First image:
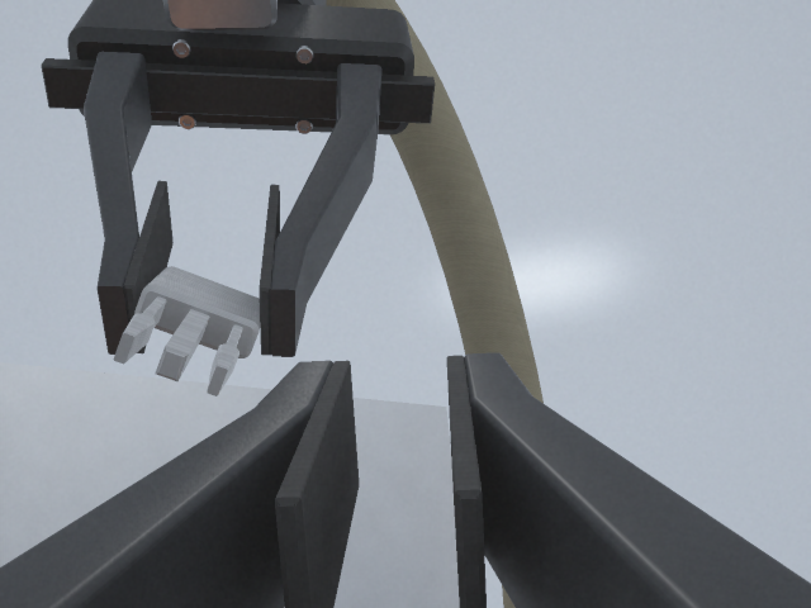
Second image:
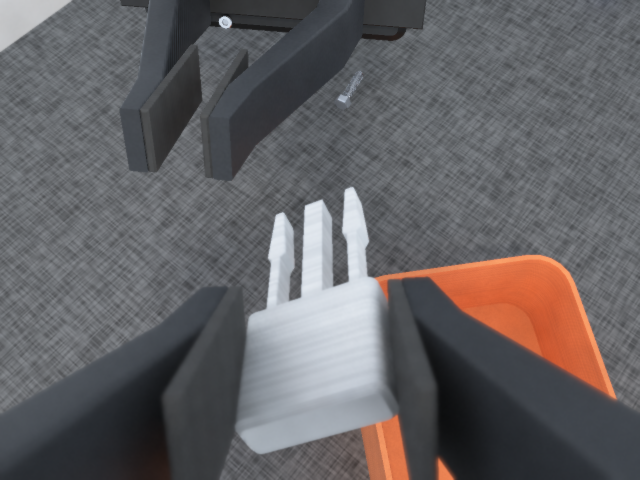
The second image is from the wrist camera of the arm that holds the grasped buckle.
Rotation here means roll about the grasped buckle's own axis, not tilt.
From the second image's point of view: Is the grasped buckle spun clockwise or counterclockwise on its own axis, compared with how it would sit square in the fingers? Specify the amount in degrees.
20 degrees counterclockwise
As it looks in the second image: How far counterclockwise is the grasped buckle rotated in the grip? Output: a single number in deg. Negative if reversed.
20
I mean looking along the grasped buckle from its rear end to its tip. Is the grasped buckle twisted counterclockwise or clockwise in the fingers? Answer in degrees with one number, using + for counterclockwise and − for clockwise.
20
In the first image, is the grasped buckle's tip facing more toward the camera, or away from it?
toward
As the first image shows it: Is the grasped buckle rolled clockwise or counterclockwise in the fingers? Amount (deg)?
20 degrees clockwise
